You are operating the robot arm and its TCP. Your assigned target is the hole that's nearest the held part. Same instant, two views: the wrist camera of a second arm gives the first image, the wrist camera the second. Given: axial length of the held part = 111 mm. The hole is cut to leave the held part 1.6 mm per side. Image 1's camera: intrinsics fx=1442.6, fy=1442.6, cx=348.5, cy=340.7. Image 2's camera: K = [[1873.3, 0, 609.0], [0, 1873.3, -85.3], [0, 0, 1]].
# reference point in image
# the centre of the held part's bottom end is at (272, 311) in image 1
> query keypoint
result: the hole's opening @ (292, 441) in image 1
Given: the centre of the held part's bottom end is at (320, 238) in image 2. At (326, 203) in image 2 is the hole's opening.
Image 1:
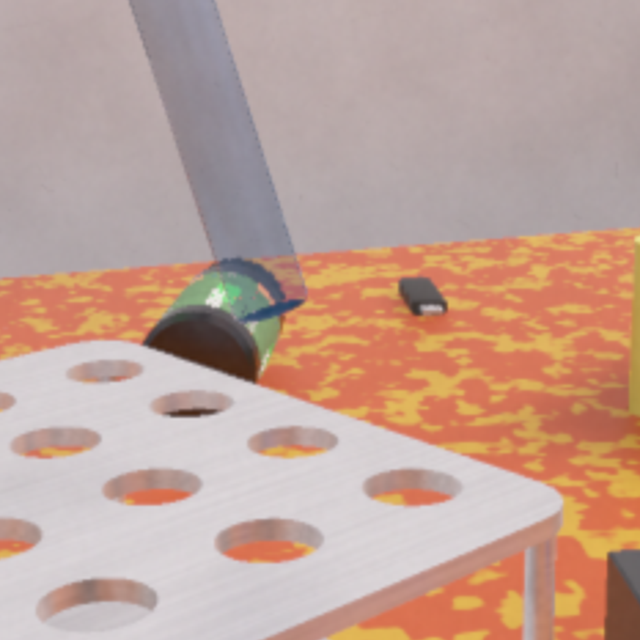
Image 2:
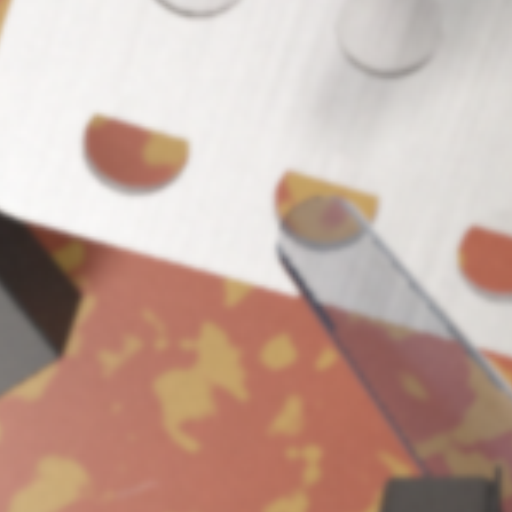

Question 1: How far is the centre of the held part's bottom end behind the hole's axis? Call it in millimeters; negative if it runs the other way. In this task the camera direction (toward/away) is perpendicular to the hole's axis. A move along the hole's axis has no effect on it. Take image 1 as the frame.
-5
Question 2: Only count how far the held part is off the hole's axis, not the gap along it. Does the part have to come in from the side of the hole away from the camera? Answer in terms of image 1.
No
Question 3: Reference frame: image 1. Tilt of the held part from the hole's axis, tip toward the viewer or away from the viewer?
toward
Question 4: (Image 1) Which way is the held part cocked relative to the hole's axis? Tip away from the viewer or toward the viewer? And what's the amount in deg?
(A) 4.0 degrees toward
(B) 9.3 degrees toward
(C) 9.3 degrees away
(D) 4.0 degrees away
A
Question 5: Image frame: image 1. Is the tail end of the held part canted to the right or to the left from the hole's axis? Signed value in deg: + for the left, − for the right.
15.8
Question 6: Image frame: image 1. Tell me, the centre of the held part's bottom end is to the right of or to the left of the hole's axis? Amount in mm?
left, 3 mm
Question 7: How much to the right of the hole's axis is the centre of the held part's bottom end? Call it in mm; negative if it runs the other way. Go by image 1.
-3
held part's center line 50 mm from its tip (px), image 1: (180, 25)
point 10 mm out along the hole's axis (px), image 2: (324, 229)
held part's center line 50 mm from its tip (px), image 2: (422, 372)
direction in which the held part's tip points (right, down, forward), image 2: [-0.38, -0.16, 0.91]
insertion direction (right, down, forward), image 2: [-0.12, -0.26, 0.96]
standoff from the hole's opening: 26 mm
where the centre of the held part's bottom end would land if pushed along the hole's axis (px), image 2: (324, 169)
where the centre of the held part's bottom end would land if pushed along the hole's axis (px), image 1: (277, 451)
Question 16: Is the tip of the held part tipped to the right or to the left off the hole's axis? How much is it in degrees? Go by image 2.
left, 15.1 degrees
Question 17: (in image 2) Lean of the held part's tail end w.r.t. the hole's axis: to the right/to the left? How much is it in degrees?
right, 15.1 degrees
